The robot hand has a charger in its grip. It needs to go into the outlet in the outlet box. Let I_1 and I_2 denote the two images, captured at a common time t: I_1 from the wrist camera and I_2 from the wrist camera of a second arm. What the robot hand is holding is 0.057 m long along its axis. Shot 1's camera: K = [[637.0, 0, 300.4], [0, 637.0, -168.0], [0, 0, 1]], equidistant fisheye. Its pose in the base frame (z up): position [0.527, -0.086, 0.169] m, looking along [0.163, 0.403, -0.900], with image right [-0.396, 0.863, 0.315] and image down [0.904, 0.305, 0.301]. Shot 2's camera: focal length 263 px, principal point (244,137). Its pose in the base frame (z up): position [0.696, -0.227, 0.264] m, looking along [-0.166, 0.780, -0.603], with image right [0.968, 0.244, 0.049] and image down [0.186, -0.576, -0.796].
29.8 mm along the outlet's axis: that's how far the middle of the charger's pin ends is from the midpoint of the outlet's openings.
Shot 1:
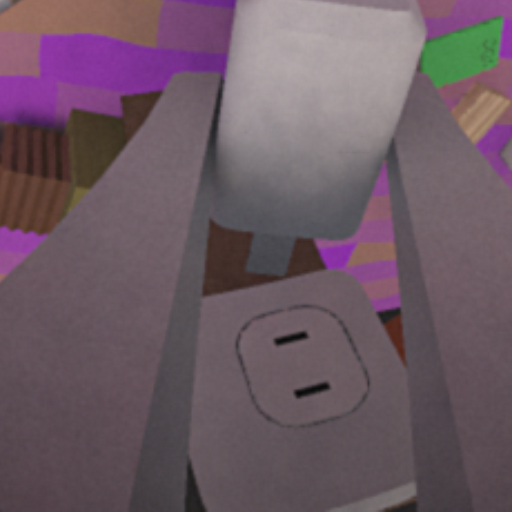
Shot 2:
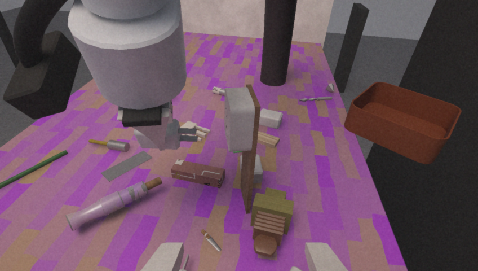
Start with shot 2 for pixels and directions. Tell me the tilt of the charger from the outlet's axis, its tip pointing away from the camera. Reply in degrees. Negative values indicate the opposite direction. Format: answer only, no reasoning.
-8
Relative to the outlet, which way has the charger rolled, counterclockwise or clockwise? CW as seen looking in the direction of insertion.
Clockwise
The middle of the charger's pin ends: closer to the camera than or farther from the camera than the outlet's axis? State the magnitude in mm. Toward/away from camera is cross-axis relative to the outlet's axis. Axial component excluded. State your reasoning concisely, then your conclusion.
Shot 2: tip at (197,135), outlet at (226,122)
Shot 1: tip at (266,242), outlet at (301,363)
Let g be the gap along the axis, d the offset away from shot 2's camera, and s the offset downward in shot 2
s ≈ 11.1 mm
In shot 2 it looks 30.2 mm out along the axis: 0.99 g + 0.1 d = 30.2
In shot 1 it looks 21.6 mm out along the axis: 0.41 g + 0.75 d + 0.52 s = 21.6
Solving: g = 30.0 mm, d = 4.7 mm
Final answer: Farther, 4.7 mm
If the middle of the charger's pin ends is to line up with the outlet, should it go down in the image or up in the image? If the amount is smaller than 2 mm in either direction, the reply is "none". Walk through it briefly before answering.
Tip at (197,135), outlet at (226,122)
Gap along the axis ≈ 29.8 mm
Pushed straight in, it lands at (226,133)
Its miss has a component of 11.1 px down in the image
Scale that way ≈ 1.0 px/mm
Offset = 11.1 / 1.0 = 11.1 mm
Final answer: Up
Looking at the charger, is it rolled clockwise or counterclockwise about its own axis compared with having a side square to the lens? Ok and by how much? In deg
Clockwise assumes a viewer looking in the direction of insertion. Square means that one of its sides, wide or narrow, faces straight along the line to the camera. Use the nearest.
Can't tell exactly from this view: probably between 23° counterclockwise and 56° counterclockwise. I'd look again from closer, or from another side.
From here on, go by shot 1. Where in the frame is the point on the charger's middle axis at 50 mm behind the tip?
(322,5)
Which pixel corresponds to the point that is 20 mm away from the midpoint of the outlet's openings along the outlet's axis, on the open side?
(302,320)
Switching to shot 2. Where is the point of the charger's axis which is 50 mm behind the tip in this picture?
(146,133)
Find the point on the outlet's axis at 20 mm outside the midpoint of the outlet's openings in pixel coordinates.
(206,123)
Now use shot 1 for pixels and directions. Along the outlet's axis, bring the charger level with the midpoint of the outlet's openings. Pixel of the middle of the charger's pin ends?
(270,320)
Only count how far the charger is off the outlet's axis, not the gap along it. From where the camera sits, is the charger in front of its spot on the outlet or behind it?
behind
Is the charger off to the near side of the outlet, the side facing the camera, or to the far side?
far
